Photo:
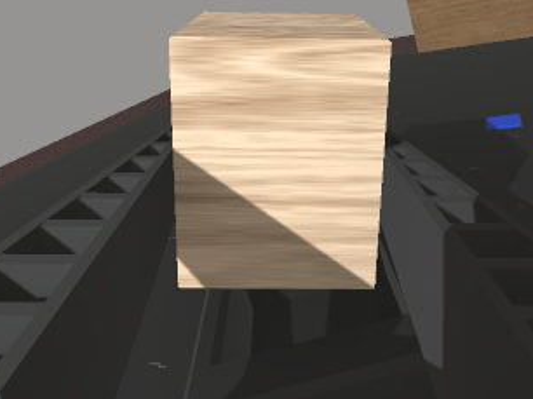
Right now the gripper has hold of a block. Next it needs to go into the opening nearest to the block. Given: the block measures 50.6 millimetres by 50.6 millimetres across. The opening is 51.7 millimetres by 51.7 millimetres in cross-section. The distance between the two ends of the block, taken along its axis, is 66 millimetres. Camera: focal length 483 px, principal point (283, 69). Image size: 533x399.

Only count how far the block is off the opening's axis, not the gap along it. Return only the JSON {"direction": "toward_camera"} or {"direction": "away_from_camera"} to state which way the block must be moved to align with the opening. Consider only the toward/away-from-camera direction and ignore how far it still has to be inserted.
{"direction": "toward_camera"}
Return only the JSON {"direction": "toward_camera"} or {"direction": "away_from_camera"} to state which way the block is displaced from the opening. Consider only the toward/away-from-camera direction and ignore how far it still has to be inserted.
{"direction": "away_from_camera"}
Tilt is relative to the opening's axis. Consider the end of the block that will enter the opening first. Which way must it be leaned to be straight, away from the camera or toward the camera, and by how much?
Toward the camera, 5°
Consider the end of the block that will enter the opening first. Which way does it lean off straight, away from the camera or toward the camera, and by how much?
Away from the camera, 5°
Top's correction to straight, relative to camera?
5° away from the camera.
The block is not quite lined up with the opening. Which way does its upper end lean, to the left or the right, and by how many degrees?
To the right, 16°
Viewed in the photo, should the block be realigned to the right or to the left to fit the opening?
Right
